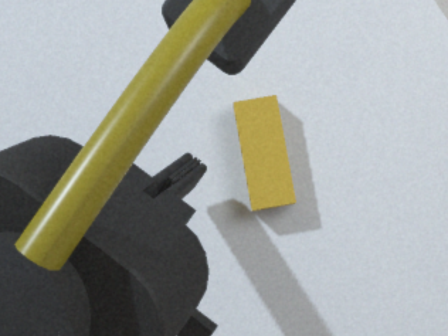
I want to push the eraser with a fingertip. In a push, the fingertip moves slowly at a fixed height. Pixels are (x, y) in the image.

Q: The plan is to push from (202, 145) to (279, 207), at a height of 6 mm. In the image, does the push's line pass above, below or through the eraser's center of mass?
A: Below it

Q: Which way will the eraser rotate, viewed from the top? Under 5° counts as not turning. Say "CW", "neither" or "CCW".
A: CCW
